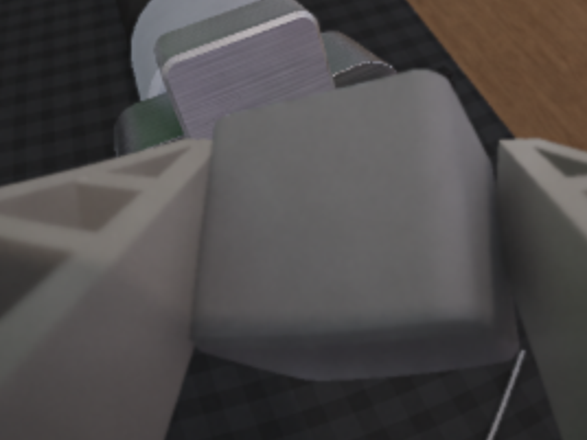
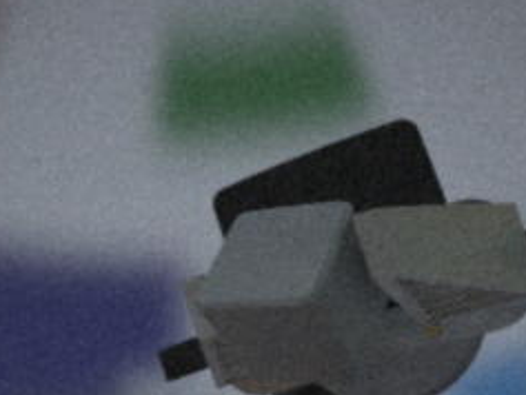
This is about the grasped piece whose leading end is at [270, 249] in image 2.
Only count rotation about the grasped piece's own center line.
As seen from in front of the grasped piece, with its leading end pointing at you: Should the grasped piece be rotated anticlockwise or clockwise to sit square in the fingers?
Anticlockwise
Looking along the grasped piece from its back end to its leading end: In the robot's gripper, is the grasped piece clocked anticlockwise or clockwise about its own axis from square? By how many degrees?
Anticlockwise, 22 degrees
